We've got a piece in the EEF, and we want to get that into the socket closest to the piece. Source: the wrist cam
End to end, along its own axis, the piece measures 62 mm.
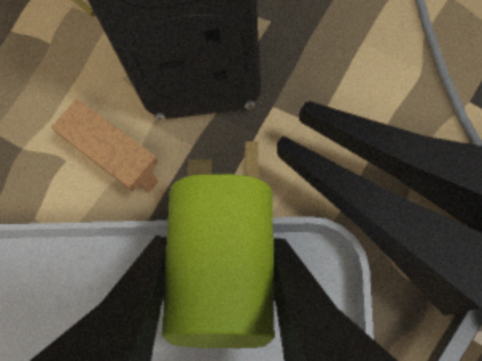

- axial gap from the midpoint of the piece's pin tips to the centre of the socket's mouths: 41.9 mm
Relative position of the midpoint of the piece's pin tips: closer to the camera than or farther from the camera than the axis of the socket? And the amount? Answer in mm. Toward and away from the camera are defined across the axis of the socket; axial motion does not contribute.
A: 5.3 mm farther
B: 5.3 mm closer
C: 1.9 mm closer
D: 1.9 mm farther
C
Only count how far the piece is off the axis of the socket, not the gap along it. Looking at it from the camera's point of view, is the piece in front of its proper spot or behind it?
front
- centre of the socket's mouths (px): (192, 62)
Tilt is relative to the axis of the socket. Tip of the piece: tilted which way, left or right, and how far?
5.1° to the right
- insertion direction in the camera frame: [-0.07, -0.97, 0.22]
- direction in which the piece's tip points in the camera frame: [0.02, -0.96, 0.28]
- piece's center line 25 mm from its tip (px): (220, 229)
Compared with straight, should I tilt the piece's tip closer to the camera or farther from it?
Closer to the camera.
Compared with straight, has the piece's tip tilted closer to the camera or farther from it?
Farther from the camera.
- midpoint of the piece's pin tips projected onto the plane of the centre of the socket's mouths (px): (213, 57)
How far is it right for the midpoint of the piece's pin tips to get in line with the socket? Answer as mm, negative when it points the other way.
-8.1
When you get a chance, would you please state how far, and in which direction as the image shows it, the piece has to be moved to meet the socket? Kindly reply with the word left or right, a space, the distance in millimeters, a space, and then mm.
left 8.1 mm
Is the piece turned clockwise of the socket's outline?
Yes.
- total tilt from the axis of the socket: 6.1°
